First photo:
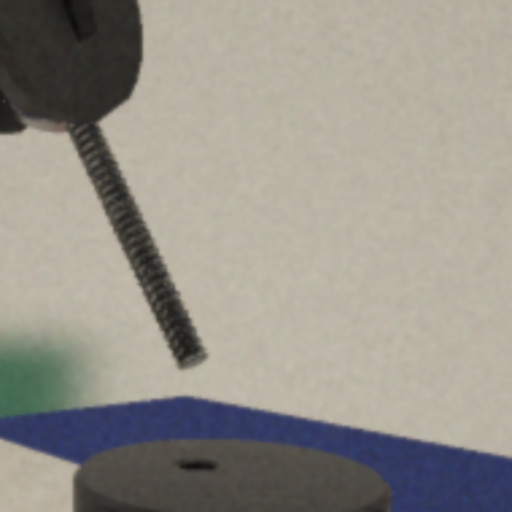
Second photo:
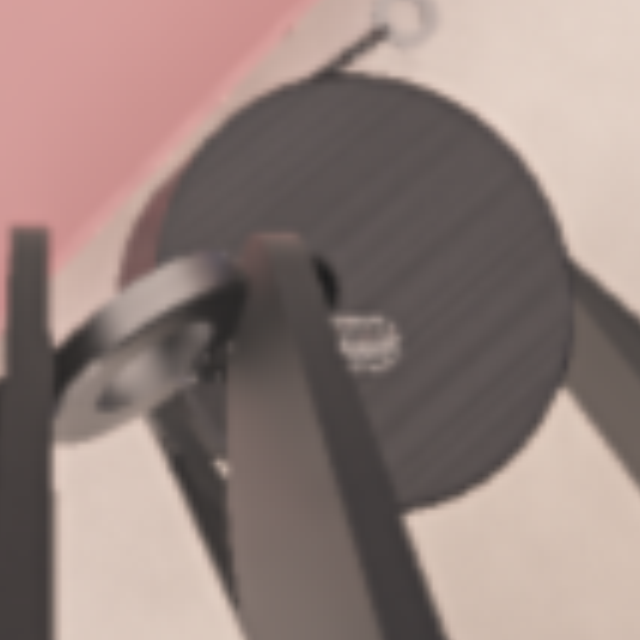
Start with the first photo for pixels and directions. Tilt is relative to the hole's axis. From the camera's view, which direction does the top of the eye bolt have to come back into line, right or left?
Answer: Right
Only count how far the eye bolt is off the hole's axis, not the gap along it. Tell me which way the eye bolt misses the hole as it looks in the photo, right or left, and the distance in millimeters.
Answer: Left, 0.8 millimeters
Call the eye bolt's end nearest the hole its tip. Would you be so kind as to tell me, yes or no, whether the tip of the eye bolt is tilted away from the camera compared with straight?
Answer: No
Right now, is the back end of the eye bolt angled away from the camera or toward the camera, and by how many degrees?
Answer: Away from the camera, 19 degrees
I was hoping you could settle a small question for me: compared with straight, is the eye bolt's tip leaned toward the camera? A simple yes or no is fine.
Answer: Yes
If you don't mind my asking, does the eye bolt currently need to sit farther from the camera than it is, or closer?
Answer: farther
